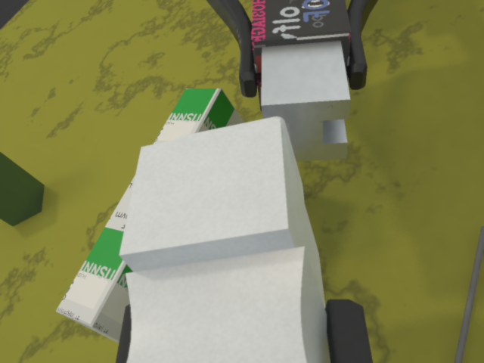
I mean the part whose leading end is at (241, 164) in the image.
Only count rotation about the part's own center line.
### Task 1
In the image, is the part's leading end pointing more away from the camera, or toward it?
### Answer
Away

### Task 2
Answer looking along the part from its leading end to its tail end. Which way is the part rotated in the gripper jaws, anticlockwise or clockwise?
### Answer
Clockwise

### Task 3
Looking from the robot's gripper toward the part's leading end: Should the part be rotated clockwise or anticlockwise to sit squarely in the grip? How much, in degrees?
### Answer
Clockwise, 15°

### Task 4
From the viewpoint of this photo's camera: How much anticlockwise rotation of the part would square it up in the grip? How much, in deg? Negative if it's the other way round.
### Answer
-15

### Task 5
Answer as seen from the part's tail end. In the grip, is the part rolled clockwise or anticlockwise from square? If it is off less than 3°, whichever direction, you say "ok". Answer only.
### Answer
Anticlockwise
